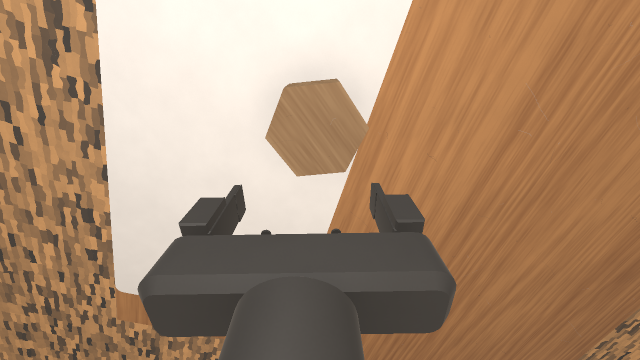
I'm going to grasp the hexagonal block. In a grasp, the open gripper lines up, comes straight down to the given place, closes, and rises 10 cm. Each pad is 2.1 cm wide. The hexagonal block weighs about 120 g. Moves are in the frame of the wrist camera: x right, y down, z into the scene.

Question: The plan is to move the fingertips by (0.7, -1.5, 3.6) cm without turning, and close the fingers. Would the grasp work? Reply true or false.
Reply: false
